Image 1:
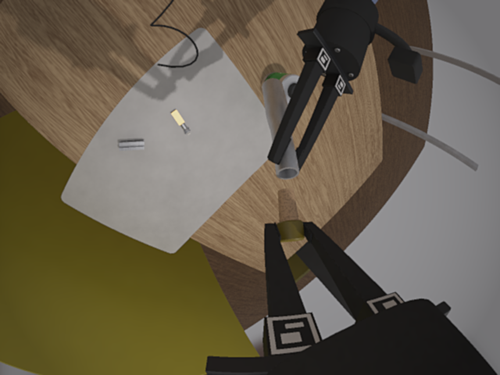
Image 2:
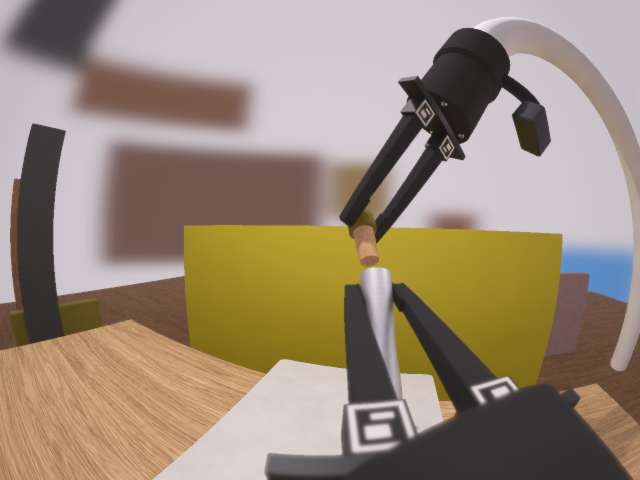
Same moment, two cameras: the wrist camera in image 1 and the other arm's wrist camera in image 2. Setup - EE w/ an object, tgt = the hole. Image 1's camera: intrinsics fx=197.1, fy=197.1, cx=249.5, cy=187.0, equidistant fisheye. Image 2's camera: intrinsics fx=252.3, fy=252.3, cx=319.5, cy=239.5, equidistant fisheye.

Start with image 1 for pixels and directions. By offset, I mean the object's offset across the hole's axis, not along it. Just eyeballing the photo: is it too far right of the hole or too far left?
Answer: It's too far left.
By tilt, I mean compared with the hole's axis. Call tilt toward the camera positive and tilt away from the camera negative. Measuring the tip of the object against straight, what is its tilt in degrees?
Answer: +8°
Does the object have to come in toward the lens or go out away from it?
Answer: in
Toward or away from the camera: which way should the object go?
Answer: Toward the camera
